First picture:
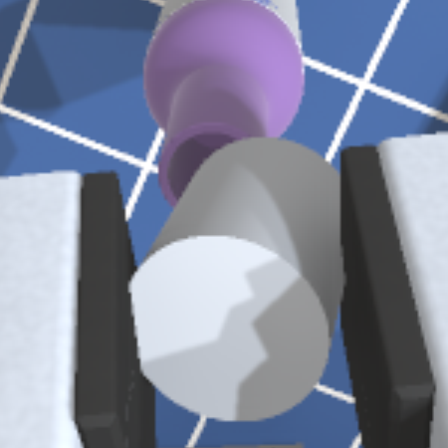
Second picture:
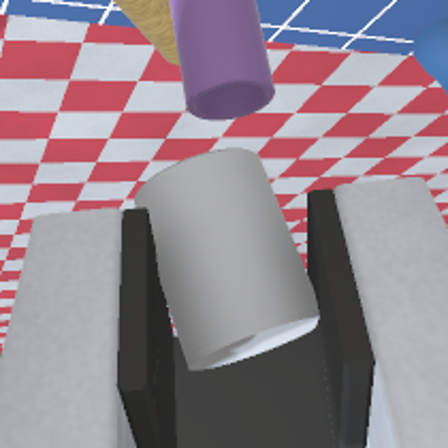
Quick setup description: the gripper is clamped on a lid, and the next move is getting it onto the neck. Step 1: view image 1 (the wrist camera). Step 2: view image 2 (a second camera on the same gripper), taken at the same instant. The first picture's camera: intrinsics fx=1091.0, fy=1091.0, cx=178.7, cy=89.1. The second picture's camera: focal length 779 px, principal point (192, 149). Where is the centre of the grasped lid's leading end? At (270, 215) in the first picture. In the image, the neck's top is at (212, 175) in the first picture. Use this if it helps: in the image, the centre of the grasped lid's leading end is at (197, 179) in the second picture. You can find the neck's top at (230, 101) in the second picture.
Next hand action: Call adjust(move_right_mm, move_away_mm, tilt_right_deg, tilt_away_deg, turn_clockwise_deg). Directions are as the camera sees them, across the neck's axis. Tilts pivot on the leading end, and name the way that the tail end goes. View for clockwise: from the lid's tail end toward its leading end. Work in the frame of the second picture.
adjust(5.1, 0.6, -10, 0, 0)
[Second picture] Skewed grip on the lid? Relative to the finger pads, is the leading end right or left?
Left
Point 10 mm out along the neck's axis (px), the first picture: (207, 221)
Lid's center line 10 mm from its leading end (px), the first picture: (247, 272)
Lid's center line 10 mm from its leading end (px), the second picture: (228, 265)
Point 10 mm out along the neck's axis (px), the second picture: (246, 184)
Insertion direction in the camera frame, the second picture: [-0.15, -0.91, 0.38]
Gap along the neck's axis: 8.7 mm
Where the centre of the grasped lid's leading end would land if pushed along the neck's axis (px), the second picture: (185, 107)
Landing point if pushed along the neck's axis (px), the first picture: (269, 176)
